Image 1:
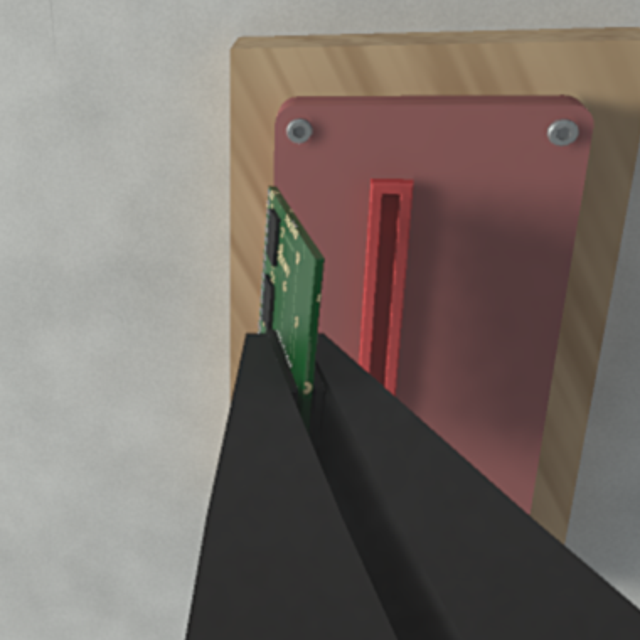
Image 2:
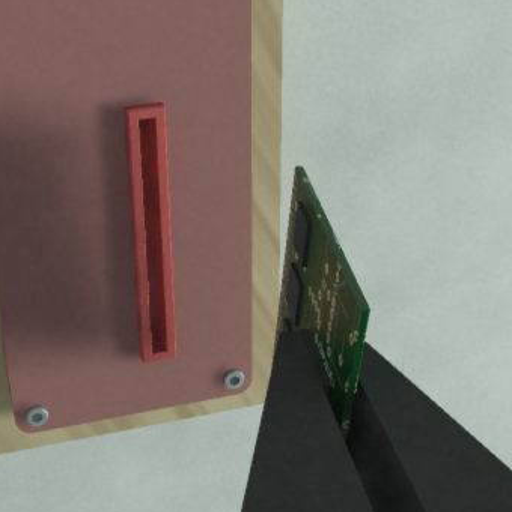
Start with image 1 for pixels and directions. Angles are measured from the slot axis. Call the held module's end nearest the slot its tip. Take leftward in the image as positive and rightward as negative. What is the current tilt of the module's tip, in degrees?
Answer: 12°
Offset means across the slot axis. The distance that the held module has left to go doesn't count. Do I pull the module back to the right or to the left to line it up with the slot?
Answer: right
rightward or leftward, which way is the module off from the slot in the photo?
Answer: leftward
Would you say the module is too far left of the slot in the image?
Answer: Yes
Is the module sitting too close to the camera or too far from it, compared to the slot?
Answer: Too close
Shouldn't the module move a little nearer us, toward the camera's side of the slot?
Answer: No
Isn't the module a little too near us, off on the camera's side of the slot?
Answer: Yes
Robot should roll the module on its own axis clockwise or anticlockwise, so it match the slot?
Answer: anticlockwise
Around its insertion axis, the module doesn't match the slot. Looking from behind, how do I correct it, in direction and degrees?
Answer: Counter-clockwise by 3°
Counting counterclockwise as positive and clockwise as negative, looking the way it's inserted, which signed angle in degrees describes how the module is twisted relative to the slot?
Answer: -3°
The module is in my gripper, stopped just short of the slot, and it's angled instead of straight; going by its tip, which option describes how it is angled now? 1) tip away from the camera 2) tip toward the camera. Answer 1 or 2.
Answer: 1
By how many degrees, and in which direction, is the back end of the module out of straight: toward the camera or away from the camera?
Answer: 7°, toward the camera
